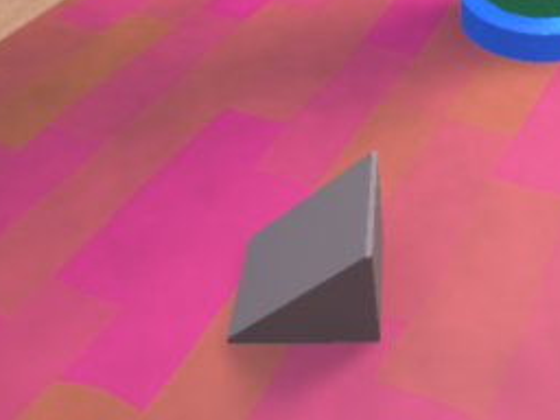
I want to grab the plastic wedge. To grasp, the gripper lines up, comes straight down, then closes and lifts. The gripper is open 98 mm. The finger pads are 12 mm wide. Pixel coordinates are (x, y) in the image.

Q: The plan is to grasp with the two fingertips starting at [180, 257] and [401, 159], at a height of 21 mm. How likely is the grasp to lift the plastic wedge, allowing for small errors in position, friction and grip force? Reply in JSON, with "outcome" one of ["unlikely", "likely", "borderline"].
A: {"outcome": "unlikely"}
